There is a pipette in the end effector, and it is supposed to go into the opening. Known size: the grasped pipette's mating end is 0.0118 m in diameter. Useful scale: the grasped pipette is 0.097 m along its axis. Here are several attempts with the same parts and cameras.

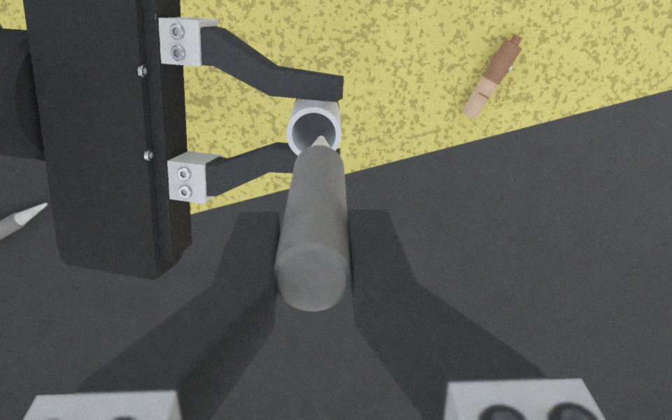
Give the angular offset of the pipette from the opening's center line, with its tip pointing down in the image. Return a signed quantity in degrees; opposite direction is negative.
0

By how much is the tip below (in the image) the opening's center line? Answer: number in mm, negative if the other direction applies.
-3

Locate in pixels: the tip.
(321, 139)

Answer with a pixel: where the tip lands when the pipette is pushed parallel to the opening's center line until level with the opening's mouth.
(322, 126)

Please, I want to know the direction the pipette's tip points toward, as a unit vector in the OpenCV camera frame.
[-0.01, -0.38, 0.92]

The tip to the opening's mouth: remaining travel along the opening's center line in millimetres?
17 mm

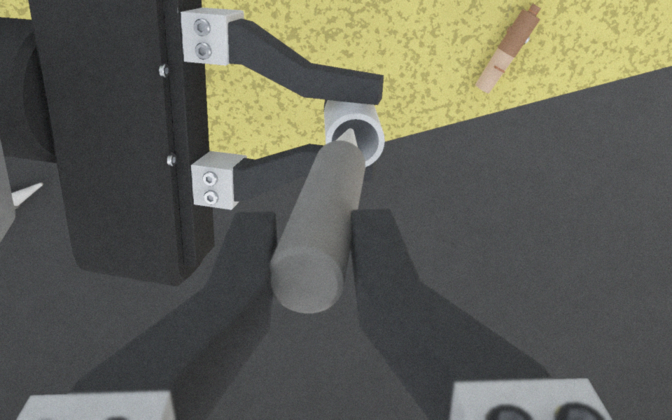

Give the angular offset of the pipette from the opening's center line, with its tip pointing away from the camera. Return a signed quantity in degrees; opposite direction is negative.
4

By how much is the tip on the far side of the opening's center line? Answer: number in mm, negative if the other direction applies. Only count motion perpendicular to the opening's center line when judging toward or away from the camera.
-5

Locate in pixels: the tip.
(350, 131)

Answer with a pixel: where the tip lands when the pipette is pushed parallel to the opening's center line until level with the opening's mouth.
(350, 129)

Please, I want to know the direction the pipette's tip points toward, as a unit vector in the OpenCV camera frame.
[0.11, -0.41, 0.90]

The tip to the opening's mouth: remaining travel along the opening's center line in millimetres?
2 mm

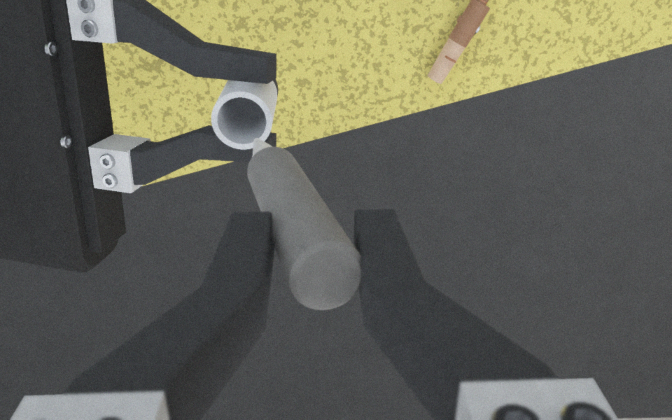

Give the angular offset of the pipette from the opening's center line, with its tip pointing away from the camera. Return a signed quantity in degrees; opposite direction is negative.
9

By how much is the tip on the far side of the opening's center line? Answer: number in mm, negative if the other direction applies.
4

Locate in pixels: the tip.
(257, 141)

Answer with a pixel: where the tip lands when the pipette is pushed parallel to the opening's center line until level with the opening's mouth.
(257, 137)

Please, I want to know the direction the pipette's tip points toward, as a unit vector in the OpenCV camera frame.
[-0.26, -0.37, 0.89]

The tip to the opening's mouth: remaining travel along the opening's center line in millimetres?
3 mm

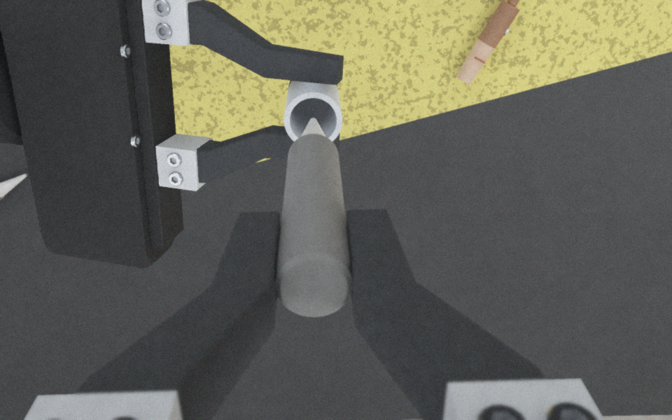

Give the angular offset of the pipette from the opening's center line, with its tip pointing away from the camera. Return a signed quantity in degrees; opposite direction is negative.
0

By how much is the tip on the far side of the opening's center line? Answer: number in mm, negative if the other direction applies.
-2

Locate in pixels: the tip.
(313, 121)

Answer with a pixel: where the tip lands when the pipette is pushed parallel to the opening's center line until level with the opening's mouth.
(313, 115)

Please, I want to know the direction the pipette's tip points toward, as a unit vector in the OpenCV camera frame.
[-0.04, -0.46, 0.89]

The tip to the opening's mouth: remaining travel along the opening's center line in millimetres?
7 mm

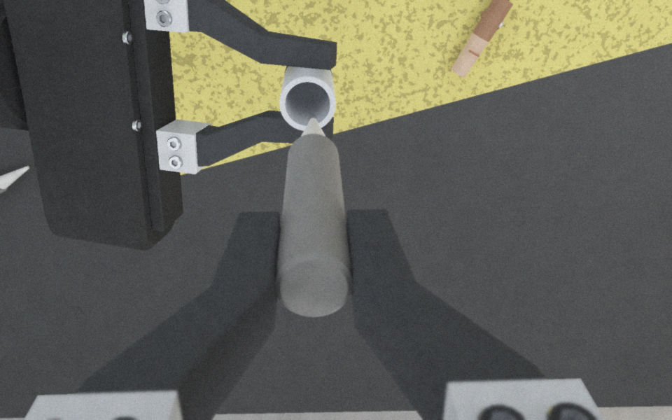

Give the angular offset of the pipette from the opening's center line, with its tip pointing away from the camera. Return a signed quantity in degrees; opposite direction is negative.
0

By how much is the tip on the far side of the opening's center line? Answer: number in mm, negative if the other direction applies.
1

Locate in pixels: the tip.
(313, 121)

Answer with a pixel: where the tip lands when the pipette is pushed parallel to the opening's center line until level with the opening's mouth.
(313, 106)

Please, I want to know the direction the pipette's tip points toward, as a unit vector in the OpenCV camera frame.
[-0.04, -0.46, 0.89]

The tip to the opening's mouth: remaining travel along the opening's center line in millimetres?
17 mm
